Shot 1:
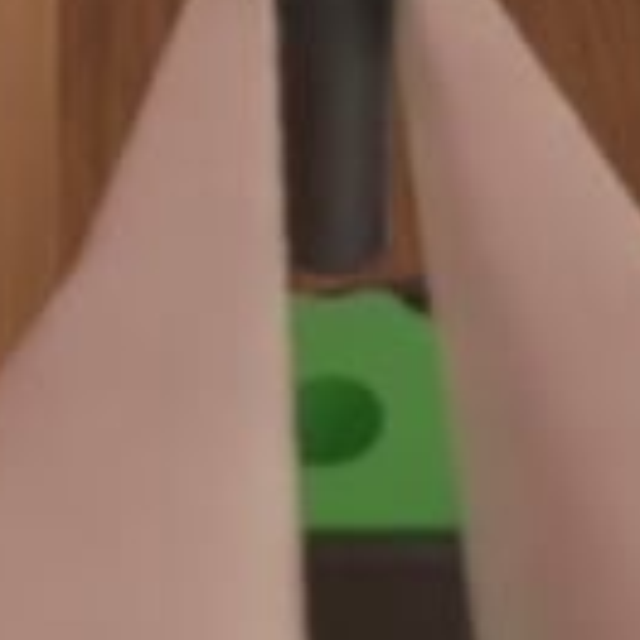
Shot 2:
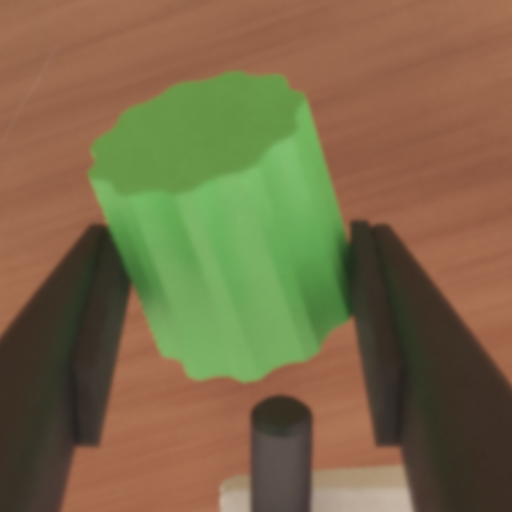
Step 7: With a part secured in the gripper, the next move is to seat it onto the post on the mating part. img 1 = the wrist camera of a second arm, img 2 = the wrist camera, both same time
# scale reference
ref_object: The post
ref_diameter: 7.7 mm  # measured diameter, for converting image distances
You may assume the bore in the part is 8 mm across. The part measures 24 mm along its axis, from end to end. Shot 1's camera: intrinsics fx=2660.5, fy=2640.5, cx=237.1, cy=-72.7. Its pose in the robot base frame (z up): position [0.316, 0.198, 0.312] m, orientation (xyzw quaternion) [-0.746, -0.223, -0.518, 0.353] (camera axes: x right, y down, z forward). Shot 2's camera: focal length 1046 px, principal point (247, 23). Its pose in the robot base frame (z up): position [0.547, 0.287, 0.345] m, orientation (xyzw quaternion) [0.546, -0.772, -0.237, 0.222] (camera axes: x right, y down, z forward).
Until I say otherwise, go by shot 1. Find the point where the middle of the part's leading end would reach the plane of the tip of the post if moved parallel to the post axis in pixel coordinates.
(328, 229)

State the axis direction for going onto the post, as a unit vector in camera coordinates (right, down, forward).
[0.00, -0.93, -0.38]

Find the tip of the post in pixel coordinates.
(328, 252)

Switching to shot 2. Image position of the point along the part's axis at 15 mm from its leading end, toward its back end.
(219, 197)

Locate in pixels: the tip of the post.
(281, 410)

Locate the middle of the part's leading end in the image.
(256, 304)

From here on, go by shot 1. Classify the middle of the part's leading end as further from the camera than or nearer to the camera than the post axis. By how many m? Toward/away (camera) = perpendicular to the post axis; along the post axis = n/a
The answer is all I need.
0.003 m further

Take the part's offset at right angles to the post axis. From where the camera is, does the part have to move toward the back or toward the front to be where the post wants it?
front

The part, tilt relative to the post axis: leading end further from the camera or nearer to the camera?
nearer

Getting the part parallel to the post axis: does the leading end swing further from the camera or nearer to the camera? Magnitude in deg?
16° further

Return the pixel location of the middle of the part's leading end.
(325, 420)

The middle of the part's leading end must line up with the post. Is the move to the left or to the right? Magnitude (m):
0.000 m

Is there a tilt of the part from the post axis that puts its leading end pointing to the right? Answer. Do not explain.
no

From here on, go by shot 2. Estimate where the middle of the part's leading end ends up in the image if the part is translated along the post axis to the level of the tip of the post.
(256, 410)

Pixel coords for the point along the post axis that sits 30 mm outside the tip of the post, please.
(284, 179)
